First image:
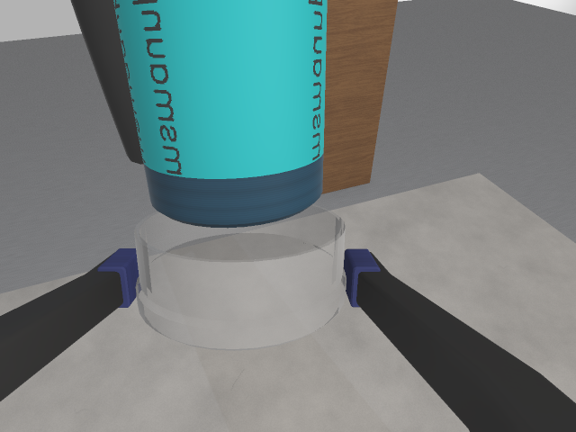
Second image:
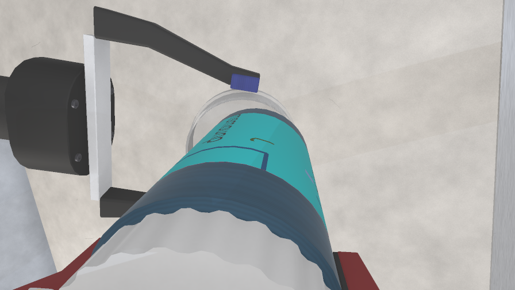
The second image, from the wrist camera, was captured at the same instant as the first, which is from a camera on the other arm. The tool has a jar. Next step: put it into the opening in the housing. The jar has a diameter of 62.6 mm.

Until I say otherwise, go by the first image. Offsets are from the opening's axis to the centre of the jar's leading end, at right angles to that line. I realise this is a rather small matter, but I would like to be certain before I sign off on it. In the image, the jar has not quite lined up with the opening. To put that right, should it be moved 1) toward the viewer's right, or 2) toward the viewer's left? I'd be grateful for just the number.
1
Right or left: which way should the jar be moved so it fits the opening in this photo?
right
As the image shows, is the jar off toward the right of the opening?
No
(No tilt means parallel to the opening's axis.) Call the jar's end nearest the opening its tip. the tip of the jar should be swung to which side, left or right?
left
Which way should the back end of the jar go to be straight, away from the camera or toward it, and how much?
Away from the camera, 8 degrees.
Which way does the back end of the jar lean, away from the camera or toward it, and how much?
Toward the camera, 8 degrees.
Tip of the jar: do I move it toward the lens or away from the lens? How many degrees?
Toward the lens, 8°
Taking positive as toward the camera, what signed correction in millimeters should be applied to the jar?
+8 mm
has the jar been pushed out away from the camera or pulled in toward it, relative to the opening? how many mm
pushed out away from the camera, 8 mm
